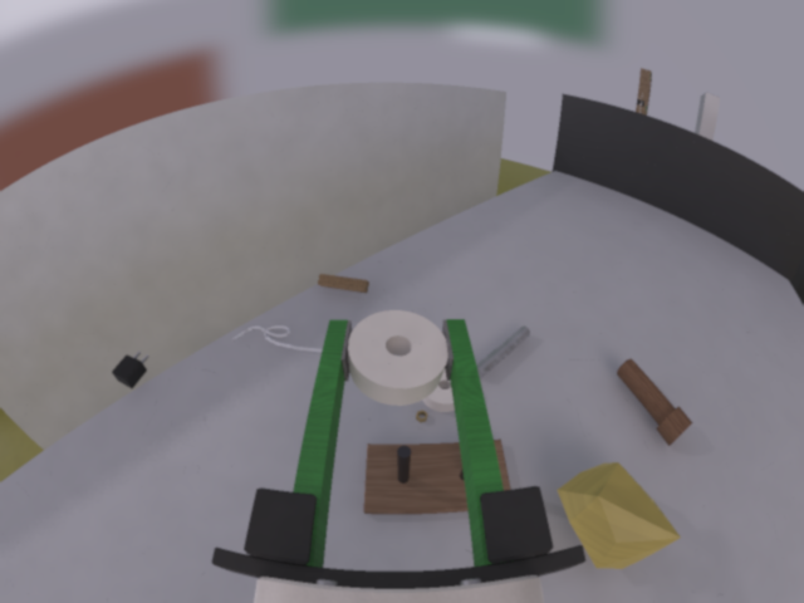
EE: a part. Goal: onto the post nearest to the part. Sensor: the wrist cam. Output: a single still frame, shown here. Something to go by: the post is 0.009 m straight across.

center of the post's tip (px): (404, 451)
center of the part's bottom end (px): (396, 364)
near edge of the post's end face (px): (404, 457)
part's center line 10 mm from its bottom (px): (398, 351)
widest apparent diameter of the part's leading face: 93 px
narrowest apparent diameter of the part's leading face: 75 px
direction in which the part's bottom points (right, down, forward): [-0.08, 0.73, 0.68]
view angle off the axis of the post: 26°
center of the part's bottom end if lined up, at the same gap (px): (406, 371)
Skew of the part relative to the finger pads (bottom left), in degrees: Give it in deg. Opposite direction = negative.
5
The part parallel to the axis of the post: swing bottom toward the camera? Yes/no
yes
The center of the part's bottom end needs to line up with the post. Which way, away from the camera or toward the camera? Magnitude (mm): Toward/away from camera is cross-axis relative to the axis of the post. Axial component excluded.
toward, 4.1 mm
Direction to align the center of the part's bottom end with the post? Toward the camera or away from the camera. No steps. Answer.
toward
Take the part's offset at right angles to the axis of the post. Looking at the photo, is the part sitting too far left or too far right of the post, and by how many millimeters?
Too far left, 4.8 mm
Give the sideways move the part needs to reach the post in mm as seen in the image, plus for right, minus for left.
+4.8 mm
